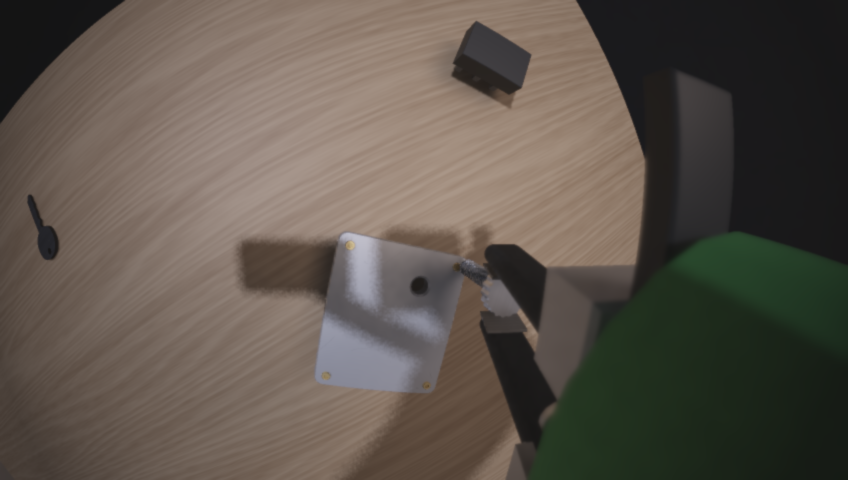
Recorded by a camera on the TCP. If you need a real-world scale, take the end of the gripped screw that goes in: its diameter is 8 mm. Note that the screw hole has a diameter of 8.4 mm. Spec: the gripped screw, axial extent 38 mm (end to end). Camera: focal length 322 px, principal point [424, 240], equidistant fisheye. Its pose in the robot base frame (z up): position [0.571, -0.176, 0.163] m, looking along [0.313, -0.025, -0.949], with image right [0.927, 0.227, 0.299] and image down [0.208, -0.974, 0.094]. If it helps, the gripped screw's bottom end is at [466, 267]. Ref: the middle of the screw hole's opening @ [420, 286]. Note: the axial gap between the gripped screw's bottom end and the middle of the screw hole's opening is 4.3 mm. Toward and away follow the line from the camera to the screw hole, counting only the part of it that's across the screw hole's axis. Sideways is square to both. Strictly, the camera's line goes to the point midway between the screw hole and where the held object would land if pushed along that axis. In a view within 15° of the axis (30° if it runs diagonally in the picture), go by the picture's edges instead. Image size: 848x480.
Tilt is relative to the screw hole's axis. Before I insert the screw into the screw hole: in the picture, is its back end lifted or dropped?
Dropped

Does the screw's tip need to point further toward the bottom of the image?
Yes

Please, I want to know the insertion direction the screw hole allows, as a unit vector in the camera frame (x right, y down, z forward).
[-0.30, -0.09, 0.95]

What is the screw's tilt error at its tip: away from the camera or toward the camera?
The tip is off by 4° toward the camera.

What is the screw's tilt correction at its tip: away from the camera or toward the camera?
The tip needs 4° away from the camera.

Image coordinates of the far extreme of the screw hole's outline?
[427, 290]

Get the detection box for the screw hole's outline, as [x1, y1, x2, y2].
[411, 277, 428, 295]

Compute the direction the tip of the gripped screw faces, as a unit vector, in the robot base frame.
[-0.04, 0.10, -0.99]

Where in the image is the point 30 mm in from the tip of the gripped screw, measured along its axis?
[499, 287]

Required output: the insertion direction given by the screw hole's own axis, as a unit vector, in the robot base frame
[0.00, 0.00, -1.00]

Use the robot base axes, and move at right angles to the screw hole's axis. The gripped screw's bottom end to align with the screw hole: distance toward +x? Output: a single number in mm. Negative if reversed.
-19

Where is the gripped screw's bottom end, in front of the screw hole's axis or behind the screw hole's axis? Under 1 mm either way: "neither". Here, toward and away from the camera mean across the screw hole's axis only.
Behind

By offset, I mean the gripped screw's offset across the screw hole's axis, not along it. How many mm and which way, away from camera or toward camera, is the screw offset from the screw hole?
14 mm away from the camera.

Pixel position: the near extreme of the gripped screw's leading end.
[460, 263]

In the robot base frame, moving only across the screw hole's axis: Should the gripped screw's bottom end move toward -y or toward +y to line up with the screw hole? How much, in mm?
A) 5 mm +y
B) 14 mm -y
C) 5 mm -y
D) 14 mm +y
B

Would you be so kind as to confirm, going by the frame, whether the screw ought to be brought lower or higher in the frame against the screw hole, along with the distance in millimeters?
Lower, 19 mm

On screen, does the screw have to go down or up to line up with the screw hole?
Down

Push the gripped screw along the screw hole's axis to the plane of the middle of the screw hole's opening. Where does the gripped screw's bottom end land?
[463, 265]

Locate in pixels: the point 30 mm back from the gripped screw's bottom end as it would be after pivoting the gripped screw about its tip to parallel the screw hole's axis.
[498, 280]
